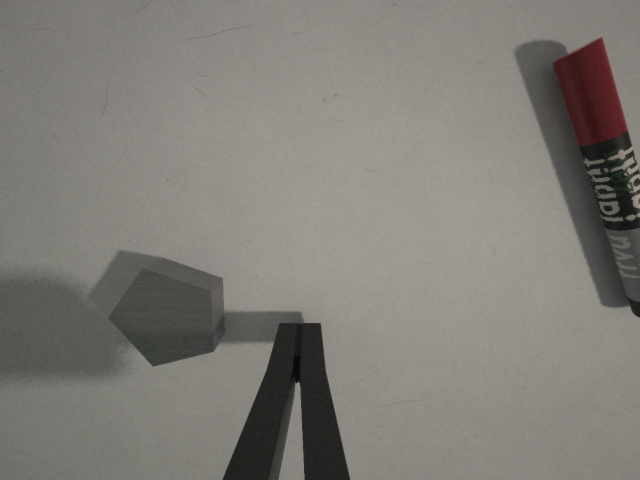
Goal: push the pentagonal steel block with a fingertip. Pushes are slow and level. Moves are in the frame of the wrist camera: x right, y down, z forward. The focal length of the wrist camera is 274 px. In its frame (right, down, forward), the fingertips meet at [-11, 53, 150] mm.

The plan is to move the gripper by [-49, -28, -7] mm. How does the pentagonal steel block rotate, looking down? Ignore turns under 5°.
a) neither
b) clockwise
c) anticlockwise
c

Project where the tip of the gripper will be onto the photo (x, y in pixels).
[205, 286]

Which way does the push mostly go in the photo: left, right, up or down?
left

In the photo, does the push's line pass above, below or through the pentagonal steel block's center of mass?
Above it

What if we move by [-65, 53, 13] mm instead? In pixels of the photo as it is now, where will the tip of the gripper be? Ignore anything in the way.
[193, 418]
